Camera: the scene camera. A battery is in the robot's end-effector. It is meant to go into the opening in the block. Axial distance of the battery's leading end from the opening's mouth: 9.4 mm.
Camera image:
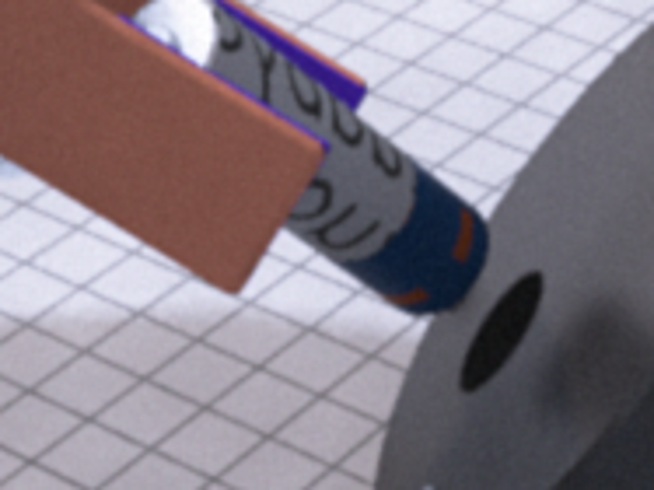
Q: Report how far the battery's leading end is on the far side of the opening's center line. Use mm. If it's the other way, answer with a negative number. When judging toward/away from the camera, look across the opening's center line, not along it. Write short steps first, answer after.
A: Tip at [437, 259], opening at [501, 331]
Gap along the axis ≈ 9.4 mm
Pushed straight in, it lands at [505, 303]
Its miss has a component of 11.7 px away from the camera
Scale that way ≈ 2.71 px/mm
Offset = 11.7 / 2.71 = 4.3 mm
Final answer: 4.3
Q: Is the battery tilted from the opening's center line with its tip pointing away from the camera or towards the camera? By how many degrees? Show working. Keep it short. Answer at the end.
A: If it were straight, the battery would be seen about 74° from end-on
It's seen about 43° from end-on
Its tail end leans 74 - 43 = 31° towards the camera, so its tip points away from the camera
Final answer: 31° away
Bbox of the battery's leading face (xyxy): [384, 201, 491, 317]
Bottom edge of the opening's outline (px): [462, 392]
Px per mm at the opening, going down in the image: 9.1
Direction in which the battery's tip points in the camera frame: [0.52, 0.43, 0.73]
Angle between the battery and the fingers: 45°
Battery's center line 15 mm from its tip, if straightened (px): [327, 187]
